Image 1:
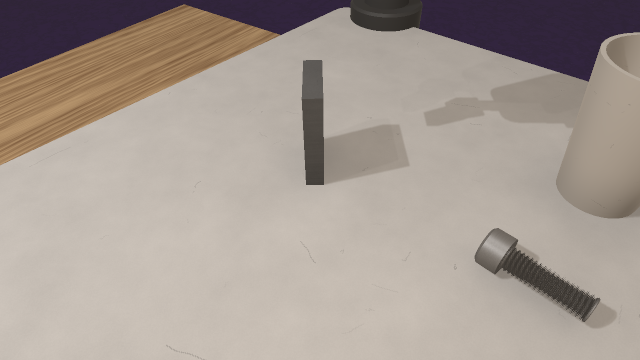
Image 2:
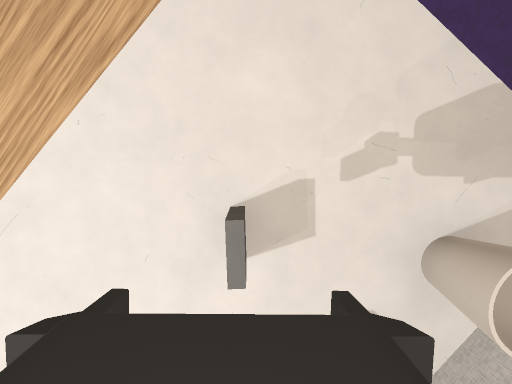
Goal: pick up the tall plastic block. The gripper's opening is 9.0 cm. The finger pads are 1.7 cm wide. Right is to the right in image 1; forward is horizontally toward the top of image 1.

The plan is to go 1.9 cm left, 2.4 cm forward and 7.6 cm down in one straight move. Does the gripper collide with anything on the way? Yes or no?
No
